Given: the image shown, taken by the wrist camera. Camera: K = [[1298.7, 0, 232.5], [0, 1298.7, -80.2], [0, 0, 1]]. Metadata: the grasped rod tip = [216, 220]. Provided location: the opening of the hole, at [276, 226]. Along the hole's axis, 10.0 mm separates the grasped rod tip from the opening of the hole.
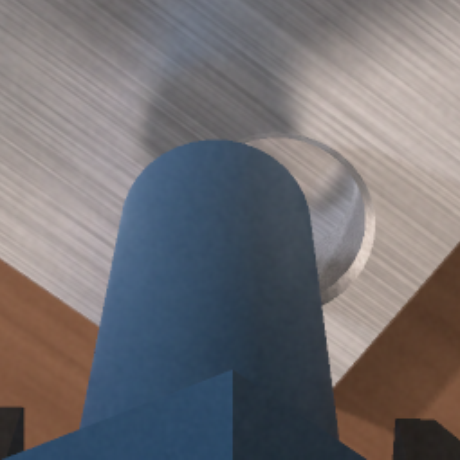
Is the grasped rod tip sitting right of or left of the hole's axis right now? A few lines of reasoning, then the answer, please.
Tip at [216, 220], hole at [276, 226]
Gap along the axis ≈ 10.0 mm
Pushed straight in, it lands at [217, 178]
Its miss has a component of 57.7 px left
Scale that way ≈ 9.55 px/mm
Offset = 57.7 / 9.55 = 6.0 mm
=> Left
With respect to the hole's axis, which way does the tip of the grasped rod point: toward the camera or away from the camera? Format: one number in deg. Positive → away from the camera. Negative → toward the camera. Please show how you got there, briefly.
Tip at [216, 220]
30 mm back along its center line: [210, 397]
If it were straight, that would be at [210, 397]
The difference has a component of 0.0 px toward the camera
At about 12.11 px/mm, that's 0.0 / 12.11 = 0.0 mm
Its tail end leans asin(0.0 / 30) = 0° that way
=> 0
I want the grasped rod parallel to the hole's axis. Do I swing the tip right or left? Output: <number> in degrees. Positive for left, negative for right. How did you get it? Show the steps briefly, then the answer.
Tip at [216, 220]
30 mm back along its center line: [210, 397]
If it were straight, that would be at [210, 397]
The difference has a component of 0.0 px left
At about 13.48 px/mm, that's 0.0 / 13.48 = 0.0 mm
Its tail end leans asin(0.0 / 30) = 0° that way
=> 0
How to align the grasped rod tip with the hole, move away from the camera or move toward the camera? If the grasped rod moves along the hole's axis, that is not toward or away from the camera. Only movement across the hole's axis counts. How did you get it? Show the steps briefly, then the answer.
Tip at [216, 220], hole at [276, 226]
Gap along the axis ≈ 10.0 mm
Pushed straight in, it lands at [217, 178]
Its miss has a component of 49.2 px toward the camera
Scale that way ≈ 8.89 px/mm
Offset = 49.2 / 8.89 = 5.5 mm
=> Away
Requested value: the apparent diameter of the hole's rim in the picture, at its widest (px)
180
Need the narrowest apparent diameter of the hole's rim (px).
166
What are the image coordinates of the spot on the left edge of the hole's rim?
[185, 227]
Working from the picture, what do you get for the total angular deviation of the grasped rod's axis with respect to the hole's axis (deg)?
0
